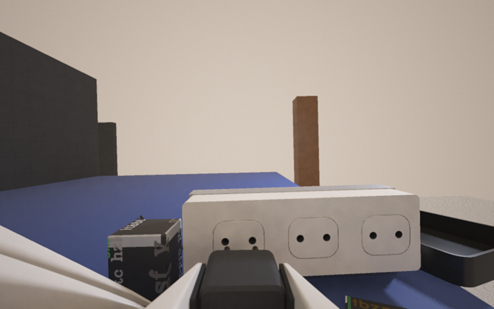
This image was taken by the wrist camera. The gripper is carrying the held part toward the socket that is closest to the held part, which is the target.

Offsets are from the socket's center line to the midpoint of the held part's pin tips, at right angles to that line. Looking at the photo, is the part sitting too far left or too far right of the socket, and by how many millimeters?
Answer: Too far right, 1 mm
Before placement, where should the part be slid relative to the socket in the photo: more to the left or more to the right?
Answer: It should be slid more to the left.
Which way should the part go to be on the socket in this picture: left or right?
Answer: left
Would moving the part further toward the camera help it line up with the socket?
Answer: Yes
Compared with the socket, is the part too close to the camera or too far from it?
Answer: Too far
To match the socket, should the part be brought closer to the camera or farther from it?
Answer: Closer
